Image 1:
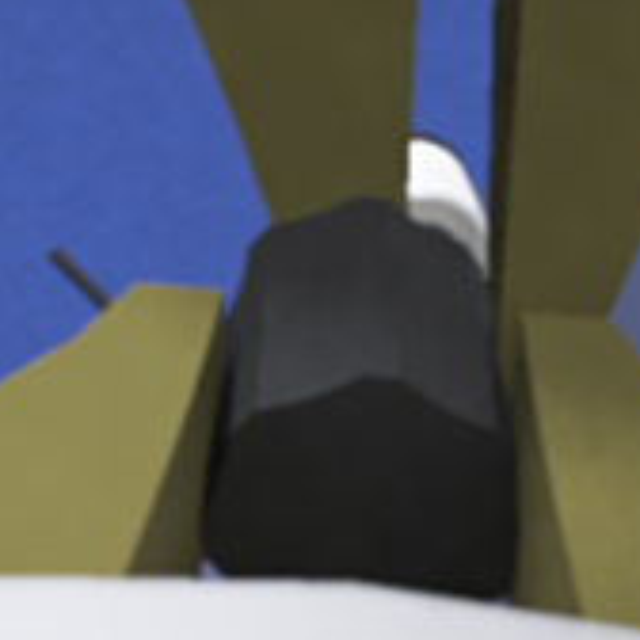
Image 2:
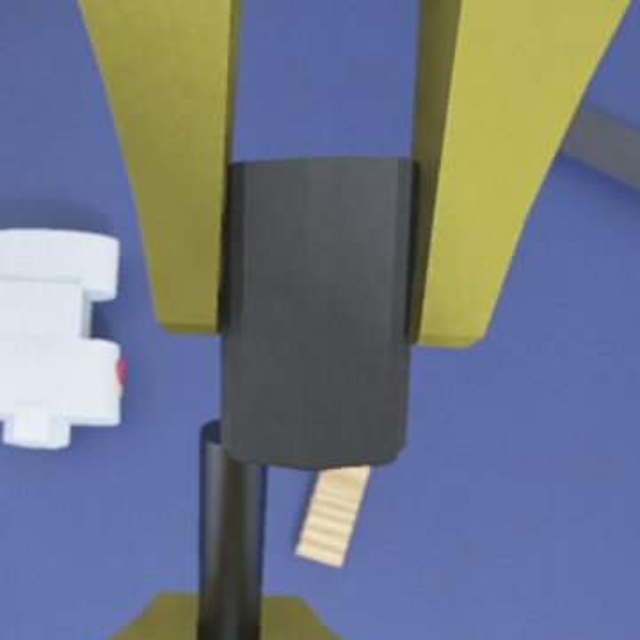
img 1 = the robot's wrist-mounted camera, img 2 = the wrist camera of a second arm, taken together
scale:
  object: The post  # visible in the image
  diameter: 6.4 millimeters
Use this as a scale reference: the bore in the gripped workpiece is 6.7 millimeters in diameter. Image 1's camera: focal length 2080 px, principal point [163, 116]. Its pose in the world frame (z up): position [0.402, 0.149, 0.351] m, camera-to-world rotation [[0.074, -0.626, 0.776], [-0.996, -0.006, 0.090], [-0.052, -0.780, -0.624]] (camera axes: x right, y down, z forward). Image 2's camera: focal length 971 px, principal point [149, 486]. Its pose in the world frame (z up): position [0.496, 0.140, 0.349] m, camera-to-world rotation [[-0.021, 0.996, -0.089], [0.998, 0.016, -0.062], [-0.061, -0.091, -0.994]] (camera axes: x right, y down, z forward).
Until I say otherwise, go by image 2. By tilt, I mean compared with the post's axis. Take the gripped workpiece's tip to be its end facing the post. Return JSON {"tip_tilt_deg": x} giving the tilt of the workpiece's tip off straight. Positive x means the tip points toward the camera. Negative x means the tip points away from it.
{"tip_tilt_deg": 13}
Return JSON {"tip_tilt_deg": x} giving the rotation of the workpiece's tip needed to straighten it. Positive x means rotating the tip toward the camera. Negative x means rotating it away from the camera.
{"tip_tilt_deg": -13}
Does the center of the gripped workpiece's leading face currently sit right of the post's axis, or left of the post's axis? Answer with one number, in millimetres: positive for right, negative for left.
7
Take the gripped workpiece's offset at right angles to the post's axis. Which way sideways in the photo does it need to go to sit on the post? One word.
left
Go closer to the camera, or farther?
Farther.
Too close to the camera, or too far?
Too close.
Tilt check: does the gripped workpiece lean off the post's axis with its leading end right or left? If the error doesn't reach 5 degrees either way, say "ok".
ok
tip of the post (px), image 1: [465, 444]
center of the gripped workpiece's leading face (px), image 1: [357, 321]
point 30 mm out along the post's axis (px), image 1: [503, 624]
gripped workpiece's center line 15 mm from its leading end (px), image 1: [362, 448]
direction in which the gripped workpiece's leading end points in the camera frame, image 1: [0.07, -0.33, 0.94]
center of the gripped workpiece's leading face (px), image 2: [311, 450]
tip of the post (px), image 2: [234, 431]
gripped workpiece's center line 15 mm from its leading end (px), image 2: [316, 263]
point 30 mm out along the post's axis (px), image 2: [244, 73]
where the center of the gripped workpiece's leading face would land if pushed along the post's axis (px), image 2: [310, 469]
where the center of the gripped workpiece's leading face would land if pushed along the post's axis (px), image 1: [357, 314]
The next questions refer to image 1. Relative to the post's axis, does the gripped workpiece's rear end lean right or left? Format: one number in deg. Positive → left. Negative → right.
-1
